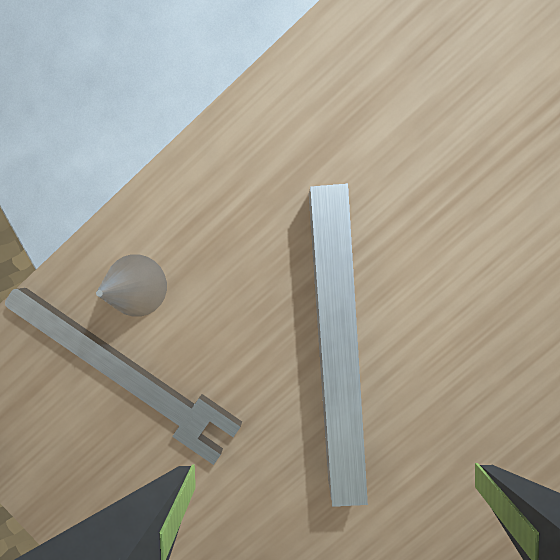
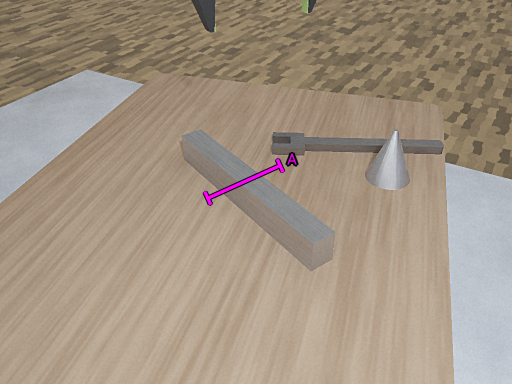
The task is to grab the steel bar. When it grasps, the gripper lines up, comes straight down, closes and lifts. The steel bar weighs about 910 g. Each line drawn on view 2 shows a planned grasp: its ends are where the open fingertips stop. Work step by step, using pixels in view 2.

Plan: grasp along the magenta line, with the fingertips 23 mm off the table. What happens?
Open fingertips: [207, 198] and [280, 165]
Way in: clear.
The fingers overlap it by 4 mm from their tips.
Width at the pads: 21 mm
Once gripped, the pads press on it head-on.
Weight: about 910 g
Center of mass: [247, 189], 1 mm horizontally from the middle of where it's gripped
The pads can hold that.
Answer: It's held firmly, and lifts cleanly.
